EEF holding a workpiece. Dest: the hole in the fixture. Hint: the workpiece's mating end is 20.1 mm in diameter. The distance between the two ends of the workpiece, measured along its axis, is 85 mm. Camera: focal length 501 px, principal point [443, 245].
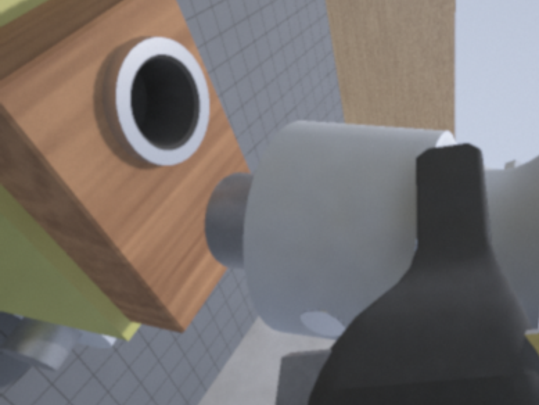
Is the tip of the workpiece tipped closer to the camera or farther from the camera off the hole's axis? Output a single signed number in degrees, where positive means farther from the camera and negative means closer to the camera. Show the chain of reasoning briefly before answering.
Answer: If it were straight, the workpiece would be seen about 56° from end-on
It's seen about 58° from end-on
Its tail end leans 58 - 56 = 2° farther from the camera, so its tip points closer to the camera
Answer: -2

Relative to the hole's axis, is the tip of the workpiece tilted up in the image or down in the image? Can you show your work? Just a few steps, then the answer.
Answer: Tip at [233, 220]
50 mm back along its center line: [470, 245]
If it were straight, that would be at [467, 260]
The difference has a component of 13.5 px up in the image
At about 5.21 px/mm, that's 13.5 / 5.21 = 2.6 mm
Its tail end leans asin(2.6 / 50) = 3° that way, so its tip points down in the image
Answer: Down

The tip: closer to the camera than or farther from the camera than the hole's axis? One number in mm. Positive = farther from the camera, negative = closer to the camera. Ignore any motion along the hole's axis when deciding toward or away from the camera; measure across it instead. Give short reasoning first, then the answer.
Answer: Tip at [233, 220], hole at [168, 103]
Gap along the axis ≈ 29.0 mm
Pushed straight in, it lands at [116, 200]
Its miss has a component of 43.2 px closer to the camera
Scale that way ≈ 3.48 px/mm
Offset = 43.2 / 3.48 = 12.4 mm
Answer: -12.4

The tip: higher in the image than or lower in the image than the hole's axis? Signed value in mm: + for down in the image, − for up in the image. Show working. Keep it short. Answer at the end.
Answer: Tip at [233, 220], hole at [168, 103]
Gap along the axis ≈ 29.0 mm
Pushed straight in, it lands at [116, 200]
Its miss has a component of 102.9 px down in the image
Scale that way ≈ 4.39 px/mm
Offset = 102.9 / 4.39 = 23.4 mm
Answer: +23.4

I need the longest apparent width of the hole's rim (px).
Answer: 88

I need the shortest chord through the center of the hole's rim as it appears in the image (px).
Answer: 63

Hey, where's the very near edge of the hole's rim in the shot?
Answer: [133, 94]

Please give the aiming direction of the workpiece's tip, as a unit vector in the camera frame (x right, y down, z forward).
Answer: [-0.98, -0.11, 0.17]

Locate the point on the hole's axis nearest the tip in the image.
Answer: [277, 117]

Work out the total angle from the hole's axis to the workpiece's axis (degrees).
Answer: 4
